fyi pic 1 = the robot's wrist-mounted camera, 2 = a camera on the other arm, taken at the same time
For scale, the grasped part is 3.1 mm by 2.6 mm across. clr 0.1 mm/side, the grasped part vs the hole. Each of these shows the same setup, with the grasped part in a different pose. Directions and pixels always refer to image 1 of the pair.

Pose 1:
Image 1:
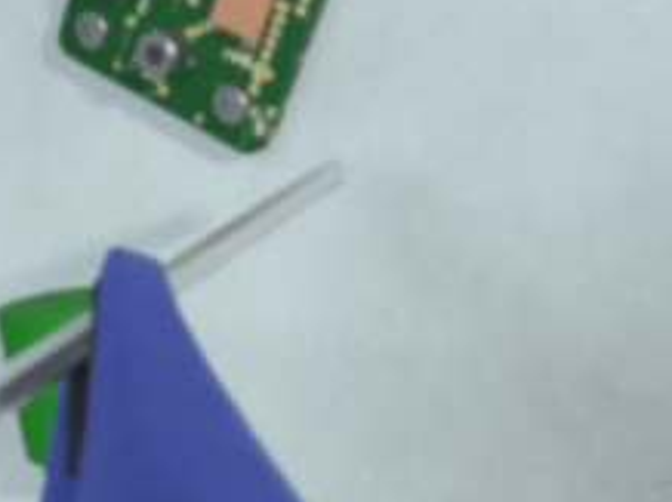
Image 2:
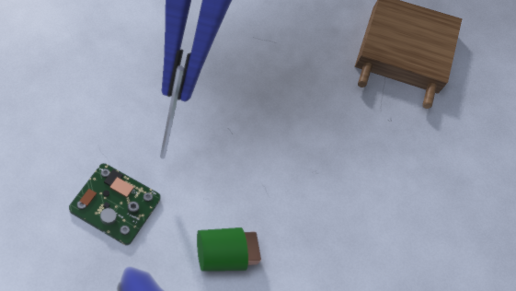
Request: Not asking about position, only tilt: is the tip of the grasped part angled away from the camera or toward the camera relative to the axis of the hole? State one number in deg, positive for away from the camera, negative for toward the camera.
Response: 2
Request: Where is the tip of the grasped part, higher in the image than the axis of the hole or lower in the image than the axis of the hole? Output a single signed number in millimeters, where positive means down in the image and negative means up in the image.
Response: 20.1
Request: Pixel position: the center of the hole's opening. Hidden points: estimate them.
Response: (154, 55)
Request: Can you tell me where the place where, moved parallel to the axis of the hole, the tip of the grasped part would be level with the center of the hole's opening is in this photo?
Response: (359, 157)

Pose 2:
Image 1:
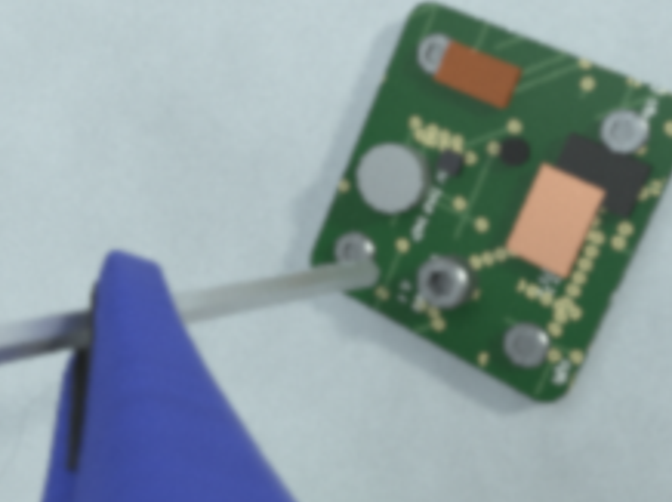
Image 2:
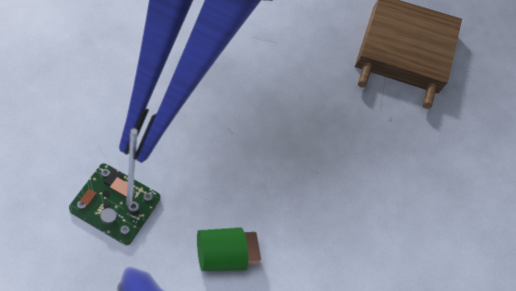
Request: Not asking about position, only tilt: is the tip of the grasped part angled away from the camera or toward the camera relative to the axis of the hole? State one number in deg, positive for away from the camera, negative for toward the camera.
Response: -2
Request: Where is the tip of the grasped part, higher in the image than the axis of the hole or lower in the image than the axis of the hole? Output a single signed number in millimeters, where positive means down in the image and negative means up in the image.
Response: -3.2
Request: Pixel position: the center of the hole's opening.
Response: (440, 283)
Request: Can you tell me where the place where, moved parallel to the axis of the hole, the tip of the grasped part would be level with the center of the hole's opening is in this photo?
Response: (402, 263)

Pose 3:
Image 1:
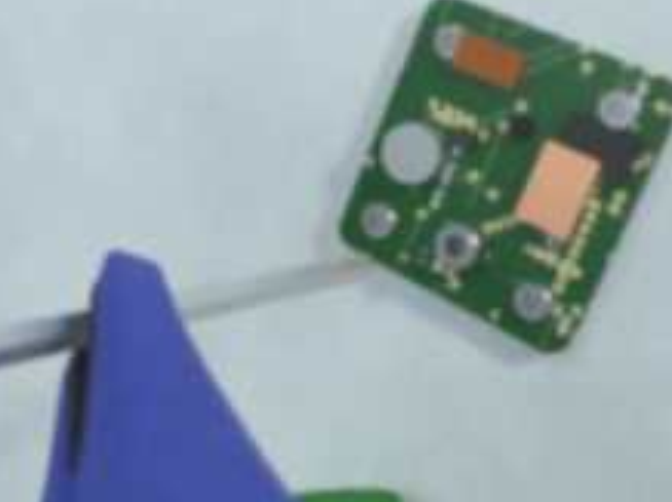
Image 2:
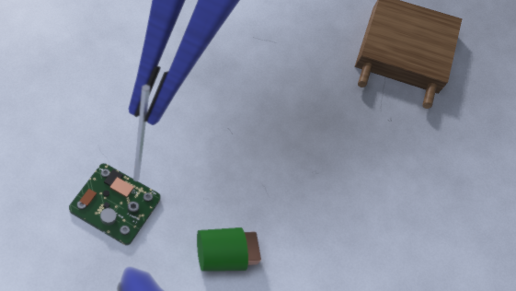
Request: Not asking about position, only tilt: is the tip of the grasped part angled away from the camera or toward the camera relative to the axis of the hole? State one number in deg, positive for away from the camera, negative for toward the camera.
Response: 0
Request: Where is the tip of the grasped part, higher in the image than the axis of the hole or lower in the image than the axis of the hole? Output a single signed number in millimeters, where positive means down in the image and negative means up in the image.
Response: 0.0
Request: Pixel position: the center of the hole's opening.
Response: (455, 246)
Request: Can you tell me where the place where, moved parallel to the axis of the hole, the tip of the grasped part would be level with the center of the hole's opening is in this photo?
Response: (455, 246)

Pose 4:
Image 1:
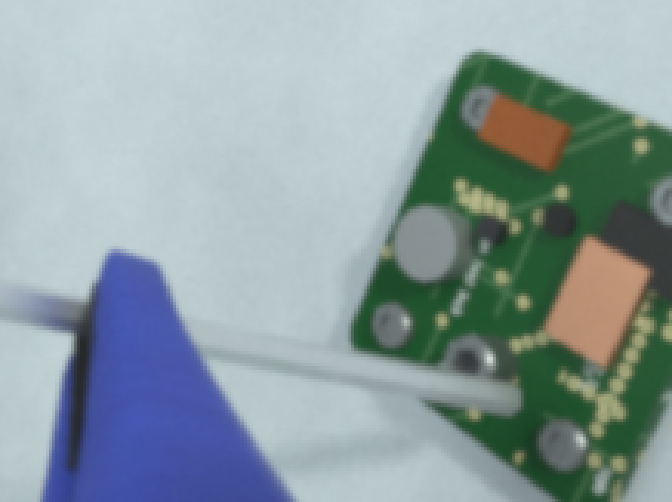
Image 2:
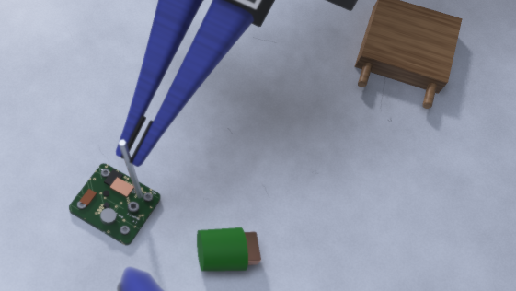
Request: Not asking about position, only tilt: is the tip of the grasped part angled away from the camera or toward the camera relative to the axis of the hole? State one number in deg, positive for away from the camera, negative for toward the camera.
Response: -8
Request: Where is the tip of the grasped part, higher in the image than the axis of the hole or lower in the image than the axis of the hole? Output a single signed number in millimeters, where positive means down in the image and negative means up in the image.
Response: 3.5
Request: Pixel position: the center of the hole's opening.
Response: (466, 364)
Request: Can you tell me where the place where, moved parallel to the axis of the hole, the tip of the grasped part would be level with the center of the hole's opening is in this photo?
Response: (517, 398)
